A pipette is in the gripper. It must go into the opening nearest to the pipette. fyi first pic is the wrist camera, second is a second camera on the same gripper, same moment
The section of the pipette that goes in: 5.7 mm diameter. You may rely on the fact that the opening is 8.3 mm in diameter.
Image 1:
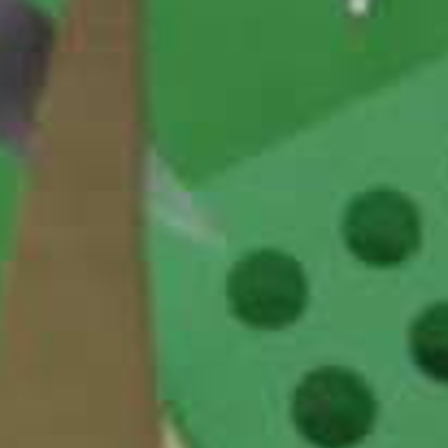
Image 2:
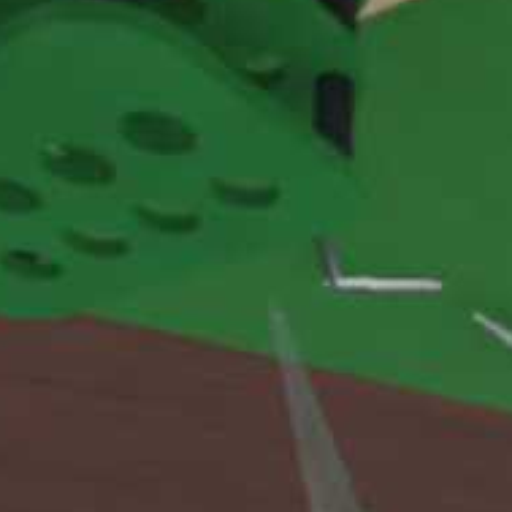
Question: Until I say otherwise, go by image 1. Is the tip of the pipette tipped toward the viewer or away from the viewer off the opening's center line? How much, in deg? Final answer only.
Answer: 0°
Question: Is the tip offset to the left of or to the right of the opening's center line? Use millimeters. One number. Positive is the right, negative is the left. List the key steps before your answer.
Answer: Tip at (223, 246), opening at (267, 289)
Gap along the axis ≈ 14.1 mm
Pushed straight in, it lands at (226, 289)
Its miss has a component of 41.6 px to the left
Scale that way ≈ 10.21 px/mm
Offset = 41.6 / 10.21 = 4.1 mm
Answer: -4.1
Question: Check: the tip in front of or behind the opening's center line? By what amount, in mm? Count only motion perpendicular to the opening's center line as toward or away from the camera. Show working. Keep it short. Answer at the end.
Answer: Image 1: tip at (223, 246), opening at (267, 289)
Image 2: tip at (272, 300), opening at (243, 190)
Let g be the gap along the axis, d the offset away from image 1's camera, and s the offset to the right in image 1
s ≈ -4.1 mm
In image 1 it looks 3.8 mm out along the axis: 0.27 g + 0.96 d + 0.04 s = 3.8
In image 2 it looks 11.7 mm out along the axis: 0.87 g + 0.46 d + 0.16 s = 11.7
Solving: g = 14.1 mm, d = 0.2 mm
Answer: Behind, 0.2 mm
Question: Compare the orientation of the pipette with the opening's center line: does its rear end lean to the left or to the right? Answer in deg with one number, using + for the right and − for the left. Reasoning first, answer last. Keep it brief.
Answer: Tip at (223, 246)
30 mm back along its center line: (95, 141)
If it were straight, that would be at (216, 130)
The difference has a component of 122.3 px to the left
At about 12.98 px/mm, that's 122.3 / 12.98 = 9.4 mm
Its rear end leans asin(9.4 / 30) = 18° that way, so its tip points to the right
Answer: -18
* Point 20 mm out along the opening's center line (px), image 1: (268, 226)
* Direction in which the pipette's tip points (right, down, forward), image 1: [0.31, 0.43, 0.85]
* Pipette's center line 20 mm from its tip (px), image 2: (318, 455)
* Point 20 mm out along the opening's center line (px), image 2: (234, 348)
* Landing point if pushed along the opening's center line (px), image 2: (277, 190)
